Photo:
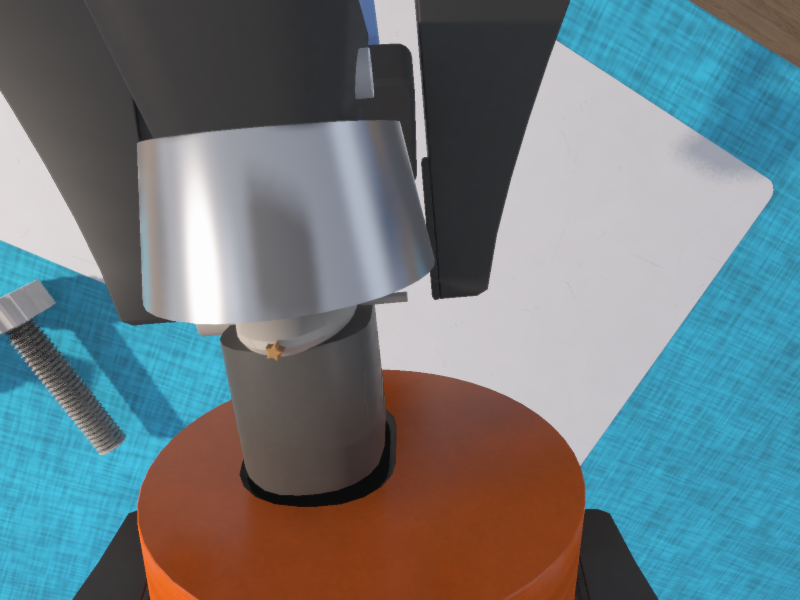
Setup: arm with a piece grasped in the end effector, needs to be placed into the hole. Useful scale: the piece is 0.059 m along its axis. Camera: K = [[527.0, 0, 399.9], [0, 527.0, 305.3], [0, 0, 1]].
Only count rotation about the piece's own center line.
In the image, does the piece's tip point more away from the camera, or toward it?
away
